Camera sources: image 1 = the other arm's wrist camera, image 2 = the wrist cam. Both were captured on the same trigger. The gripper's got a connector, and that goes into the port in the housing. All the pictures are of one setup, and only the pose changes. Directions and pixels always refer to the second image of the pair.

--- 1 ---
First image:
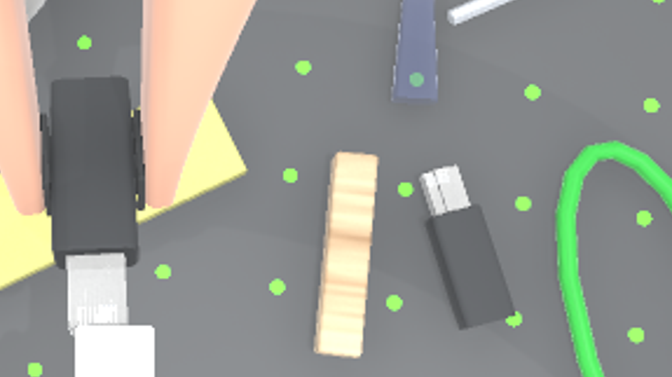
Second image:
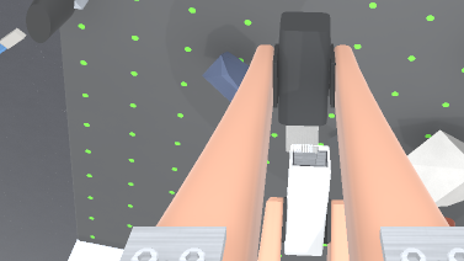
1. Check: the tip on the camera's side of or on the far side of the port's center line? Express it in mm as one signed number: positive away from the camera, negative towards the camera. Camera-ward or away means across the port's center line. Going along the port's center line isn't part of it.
3
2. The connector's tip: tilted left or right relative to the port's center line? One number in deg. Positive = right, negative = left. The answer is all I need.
2.3

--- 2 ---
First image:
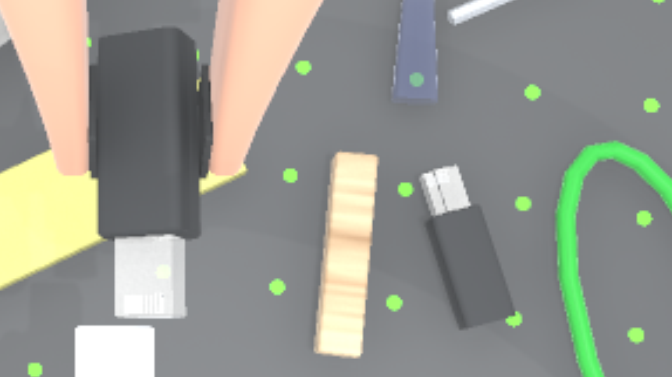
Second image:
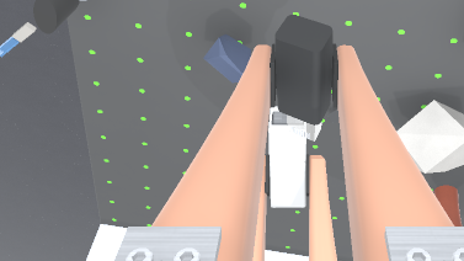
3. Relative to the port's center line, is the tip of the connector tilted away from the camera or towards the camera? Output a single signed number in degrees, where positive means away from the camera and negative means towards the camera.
13.6
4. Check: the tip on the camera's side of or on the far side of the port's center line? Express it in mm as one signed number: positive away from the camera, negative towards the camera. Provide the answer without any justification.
-8
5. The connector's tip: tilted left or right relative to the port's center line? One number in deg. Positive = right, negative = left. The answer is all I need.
0.6

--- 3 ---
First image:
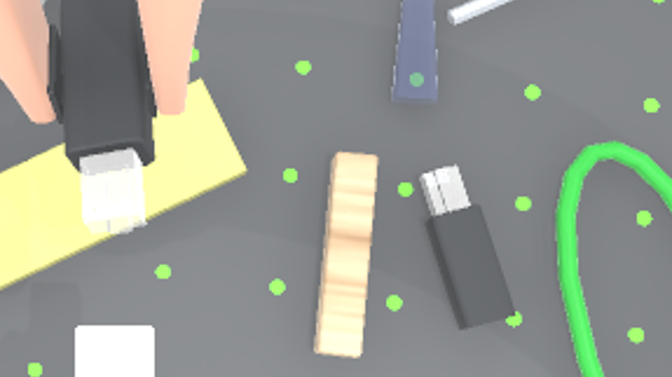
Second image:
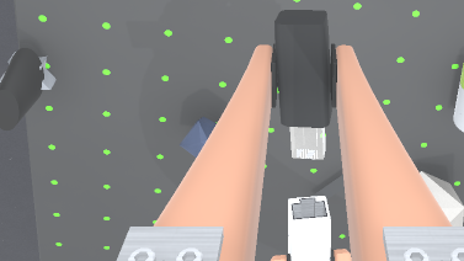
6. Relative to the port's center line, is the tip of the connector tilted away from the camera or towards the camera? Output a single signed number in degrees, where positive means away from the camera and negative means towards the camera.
-1.2
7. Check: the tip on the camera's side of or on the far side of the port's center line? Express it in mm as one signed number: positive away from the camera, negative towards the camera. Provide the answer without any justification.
1
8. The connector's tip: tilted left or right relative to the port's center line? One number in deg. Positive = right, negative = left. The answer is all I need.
3.3

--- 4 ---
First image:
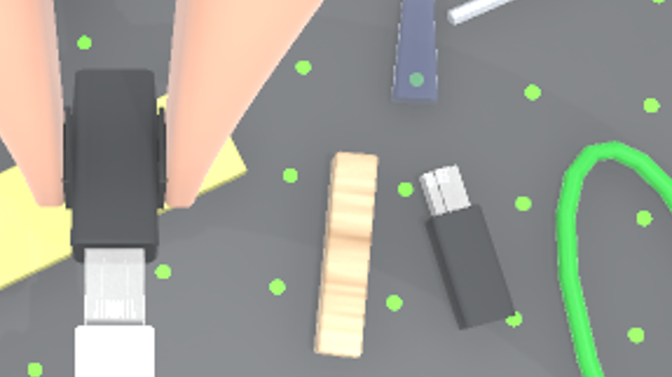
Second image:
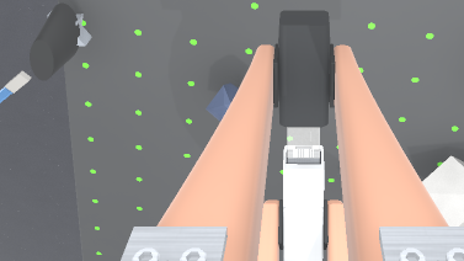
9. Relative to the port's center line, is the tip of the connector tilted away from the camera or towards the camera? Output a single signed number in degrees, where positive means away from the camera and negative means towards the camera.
0.0
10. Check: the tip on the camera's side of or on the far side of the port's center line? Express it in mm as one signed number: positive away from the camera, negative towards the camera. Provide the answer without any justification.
0
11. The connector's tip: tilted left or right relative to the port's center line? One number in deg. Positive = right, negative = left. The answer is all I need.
0.0

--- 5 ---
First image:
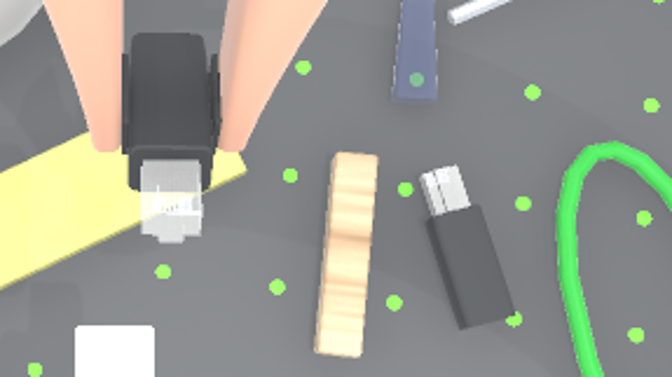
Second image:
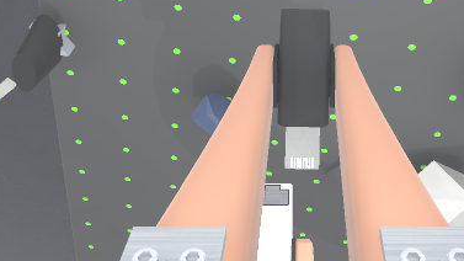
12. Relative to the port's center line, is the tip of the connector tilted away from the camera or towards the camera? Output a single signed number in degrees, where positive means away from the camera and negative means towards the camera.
-21.6
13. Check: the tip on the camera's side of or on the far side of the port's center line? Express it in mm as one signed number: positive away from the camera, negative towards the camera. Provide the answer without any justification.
-7
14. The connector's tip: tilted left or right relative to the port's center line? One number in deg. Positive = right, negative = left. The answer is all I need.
-1.9
